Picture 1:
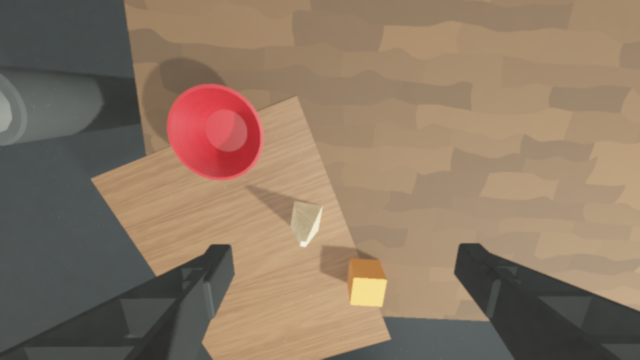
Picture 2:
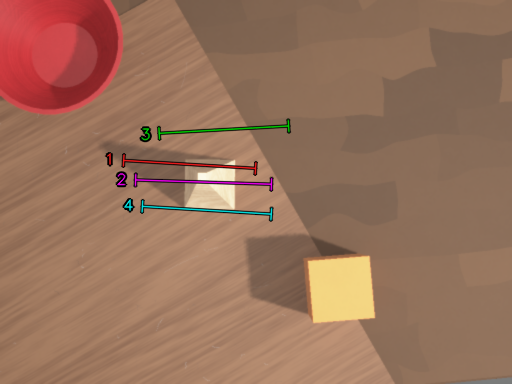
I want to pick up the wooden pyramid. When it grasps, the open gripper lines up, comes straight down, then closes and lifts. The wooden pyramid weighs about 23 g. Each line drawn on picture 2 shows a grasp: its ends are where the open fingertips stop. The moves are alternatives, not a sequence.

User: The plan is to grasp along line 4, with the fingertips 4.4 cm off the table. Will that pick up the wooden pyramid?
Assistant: No.

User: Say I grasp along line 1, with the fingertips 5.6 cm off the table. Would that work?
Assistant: Yes

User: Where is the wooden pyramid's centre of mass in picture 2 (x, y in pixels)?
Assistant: [207, 182]

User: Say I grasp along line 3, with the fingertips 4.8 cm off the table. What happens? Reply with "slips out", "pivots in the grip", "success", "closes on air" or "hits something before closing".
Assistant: closes on air
